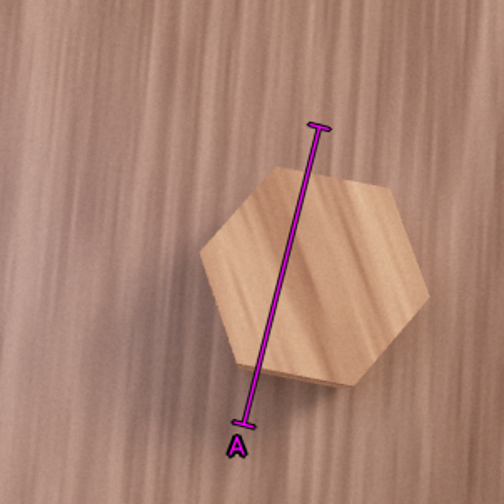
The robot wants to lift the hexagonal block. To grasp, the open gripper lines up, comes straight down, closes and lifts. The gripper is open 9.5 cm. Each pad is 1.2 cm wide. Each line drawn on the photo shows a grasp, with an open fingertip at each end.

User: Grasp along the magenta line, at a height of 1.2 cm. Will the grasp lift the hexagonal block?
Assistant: Yes
